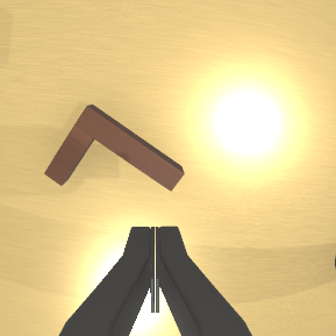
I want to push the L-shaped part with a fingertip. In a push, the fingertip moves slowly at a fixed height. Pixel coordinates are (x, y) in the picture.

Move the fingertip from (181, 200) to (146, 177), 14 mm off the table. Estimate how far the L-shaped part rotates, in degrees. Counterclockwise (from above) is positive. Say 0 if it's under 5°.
0
